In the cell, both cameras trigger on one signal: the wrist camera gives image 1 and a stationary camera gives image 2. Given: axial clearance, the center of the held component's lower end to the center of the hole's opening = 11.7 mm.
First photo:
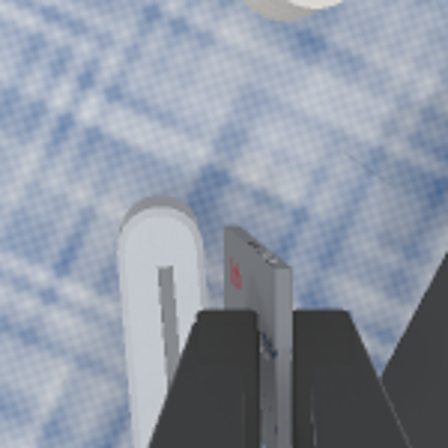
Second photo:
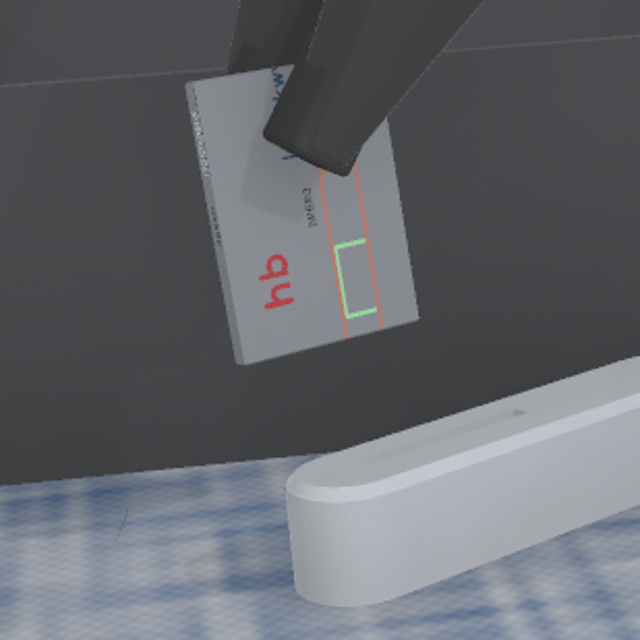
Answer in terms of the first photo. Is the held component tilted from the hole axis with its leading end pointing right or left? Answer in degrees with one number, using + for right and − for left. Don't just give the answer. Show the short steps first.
Leading end at (230, 302)
30 mm back along its center line: (280, 361)
If it were straight, that would be at (249, 365)
The difference has a component of 31.3 px right
At about 8.03 px/mm, that's 31.3 / 8.03 = 3.9 mm
Its tail end leans asin(3.9 / 30) = 7° that way, so its leading end points left
Answer: -7

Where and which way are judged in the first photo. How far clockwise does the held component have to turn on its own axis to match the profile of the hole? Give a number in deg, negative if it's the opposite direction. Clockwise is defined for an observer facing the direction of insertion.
-5

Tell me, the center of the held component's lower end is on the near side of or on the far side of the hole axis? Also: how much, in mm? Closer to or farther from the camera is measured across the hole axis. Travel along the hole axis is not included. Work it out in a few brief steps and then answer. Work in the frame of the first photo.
The first photo: leading end at (230, 302), hole at (171, 340)
The second photo: leading end at (330, 342), hole at (444, 435)
Let g be the gap along the axis, d the offset away from the first photo's camera, and s the offset to the right in the first photo
s ≈ 10.3 mm
In the first photo it looks -4.8 mm out along the axis: 0.29 g + 0.95 d - 0.1 s = -4.8
In the second photo it looks 11.9 mm out along the axis: 0.95 g + 0.21 d + 0.23 s = 11.9
Solving: g = 11.7 mm, d = -7.5 mm
Answer: near side, 7.5 mm
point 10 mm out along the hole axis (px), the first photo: (172, 359)
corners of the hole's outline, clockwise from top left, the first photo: (157, 267), (172, 266), (185, 412), (169, 414)
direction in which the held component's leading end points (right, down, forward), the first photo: [-0.21, -0.01, 0.98]
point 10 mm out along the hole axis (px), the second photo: (438, 354)
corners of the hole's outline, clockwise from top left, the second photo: (355, 460), (514, 408), (528, 412), (369, 464)
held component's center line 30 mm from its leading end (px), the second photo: (285, 84)
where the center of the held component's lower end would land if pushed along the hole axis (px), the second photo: (338, 436)
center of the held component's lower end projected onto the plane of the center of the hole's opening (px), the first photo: (225, 284)

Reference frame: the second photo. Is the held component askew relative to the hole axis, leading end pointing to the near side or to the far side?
near side
